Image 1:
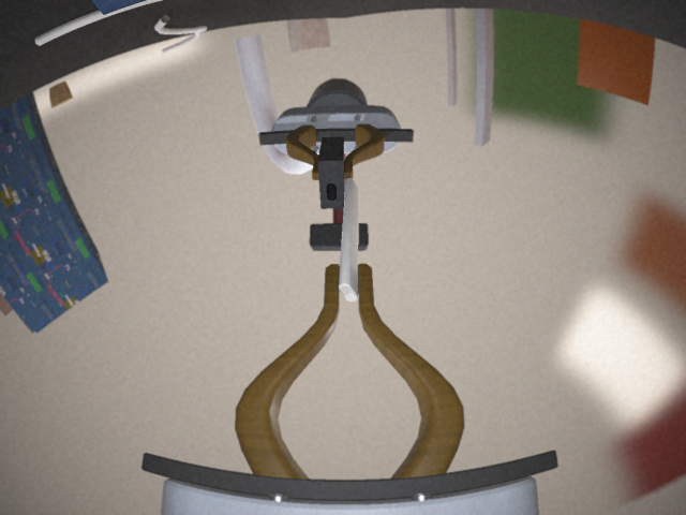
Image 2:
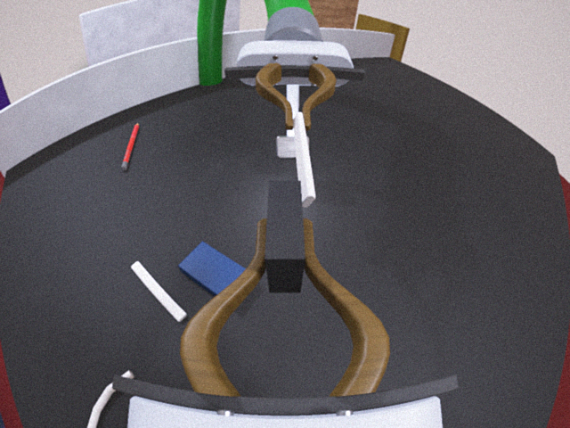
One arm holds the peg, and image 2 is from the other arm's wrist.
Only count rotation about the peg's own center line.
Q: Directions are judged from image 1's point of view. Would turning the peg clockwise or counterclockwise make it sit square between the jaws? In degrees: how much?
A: clockwise, 27 degrees
